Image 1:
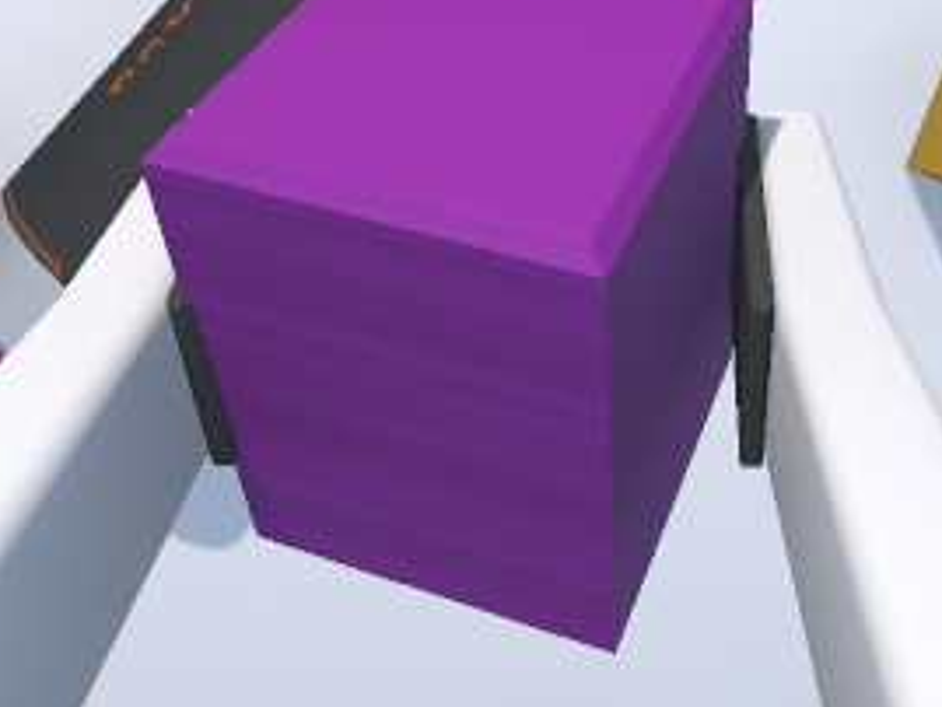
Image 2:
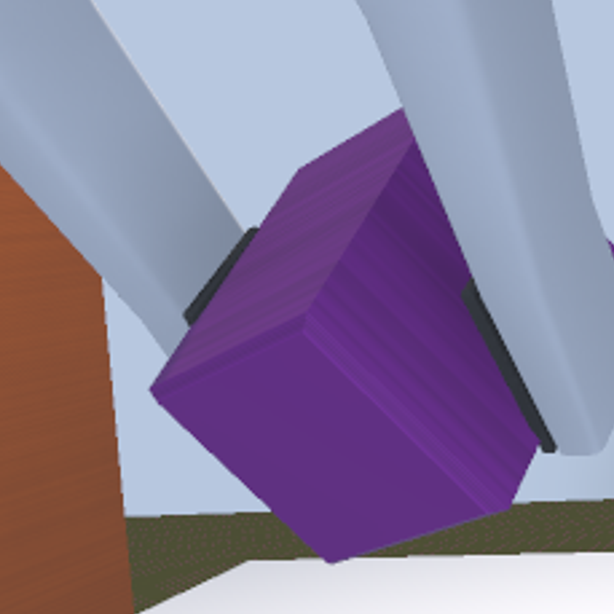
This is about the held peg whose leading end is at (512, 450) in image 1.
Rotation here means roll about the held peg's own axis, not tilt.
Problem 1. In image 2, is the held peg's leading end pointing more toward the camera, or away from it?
toward
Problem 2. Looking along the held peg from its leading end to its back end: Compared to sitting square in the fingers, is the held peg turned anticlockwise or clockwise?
anticlockwise
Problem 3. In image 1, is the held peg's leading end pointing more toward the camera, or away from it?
away
